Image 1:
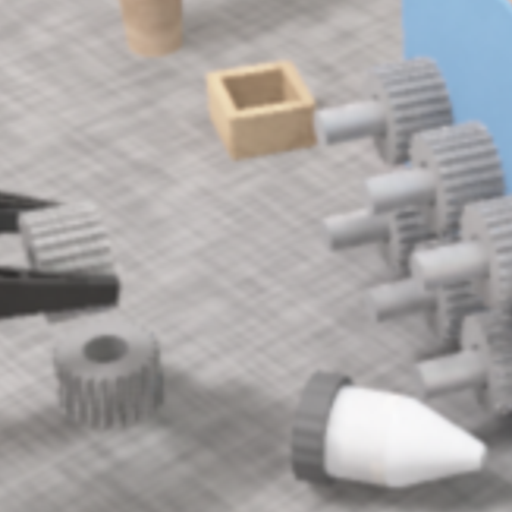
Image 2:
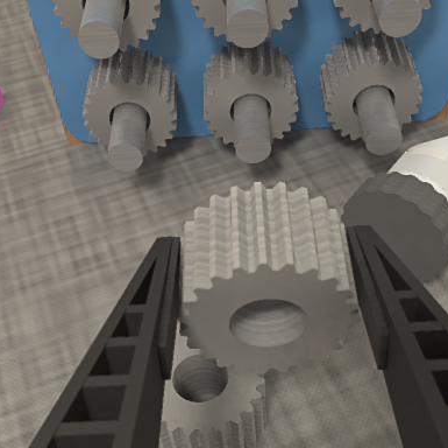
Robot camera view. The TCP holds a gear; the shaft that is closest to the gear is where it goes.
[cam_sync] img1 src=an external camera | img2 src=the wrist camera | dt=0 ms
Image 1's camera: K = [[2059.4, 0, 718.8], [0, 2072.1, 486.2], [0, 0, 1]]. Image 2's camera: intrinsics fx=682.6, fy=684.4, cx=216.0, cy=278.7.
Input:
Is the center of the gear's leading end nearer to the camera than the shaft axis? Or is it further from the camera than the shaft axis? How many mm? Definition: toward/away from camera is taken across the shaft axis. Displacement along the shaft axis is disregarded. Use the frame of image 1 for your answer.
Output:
0.0 mm

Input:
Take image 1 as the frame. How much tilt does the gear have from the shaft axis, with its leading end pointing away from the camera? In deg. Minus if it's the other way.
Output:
0
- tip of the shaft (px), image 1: [366, 197]
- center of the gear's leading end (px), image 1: [103, 254]
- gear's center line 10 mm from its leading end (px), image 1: [67, 262]
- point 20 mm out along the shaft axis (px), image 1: [301, 211]
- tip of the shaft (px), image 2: [247, 29]
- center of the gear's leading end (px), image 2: [262, 243]
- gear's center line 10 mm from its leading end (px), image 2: [265, 284]
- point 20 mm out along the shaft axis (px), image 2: [250, 71]
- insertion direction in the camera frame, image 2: [-0.01, -0.76, 0.65]
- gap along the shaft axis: 78.4 mm
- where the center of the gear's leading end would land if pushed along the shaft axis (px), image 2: [247, 29]
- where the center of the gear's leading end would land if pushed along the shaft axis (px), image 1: [366, 197]

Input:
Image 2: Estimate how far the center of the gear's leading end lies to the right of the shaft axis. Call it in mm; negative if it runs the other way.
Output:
-0.1

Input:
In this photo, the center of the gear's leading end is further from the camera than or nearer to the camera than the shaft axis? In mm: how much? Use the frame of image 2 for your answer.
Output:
0.0 mm
